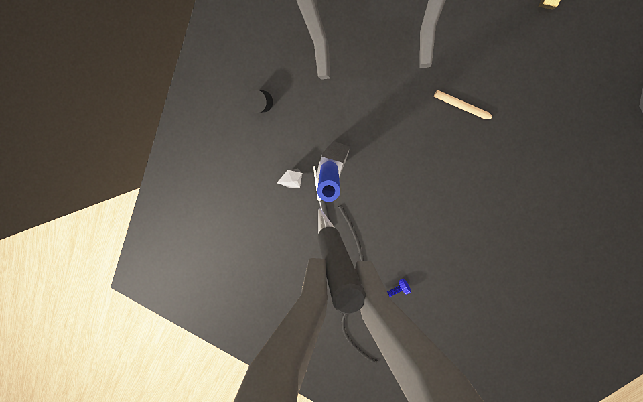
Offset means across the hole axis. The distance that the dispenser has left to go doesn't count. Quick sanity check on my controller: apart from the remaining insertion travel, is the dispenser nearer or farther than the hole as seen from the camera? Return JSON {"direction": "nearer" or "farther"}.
{"direction": "nearer"}
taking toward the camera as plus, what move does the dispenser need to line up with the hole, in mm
-3 mm
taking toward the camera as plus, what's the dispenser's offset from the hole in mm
+3 mm
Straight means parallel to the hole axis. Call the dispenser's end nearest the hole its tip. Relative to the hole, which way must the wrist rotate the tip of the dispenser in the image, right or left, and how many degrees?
Right, 7.7 degrees
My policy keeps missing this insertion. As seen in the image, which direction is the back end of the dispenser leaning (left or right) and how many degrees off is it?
Right, 7.7 degrees
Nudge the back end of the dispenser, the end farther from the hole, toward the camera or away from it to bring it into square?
Away from it
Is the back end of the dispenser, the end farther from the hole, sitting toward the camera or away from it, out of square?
Toward the camera
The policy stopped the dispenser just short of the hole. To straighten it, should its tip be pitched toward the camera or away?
Its tip should be pitched toward the camera.
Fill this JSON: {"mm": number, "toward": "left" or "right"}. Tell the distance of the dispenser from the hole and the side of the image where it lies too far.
{"mm": 6, "toward": "left"}
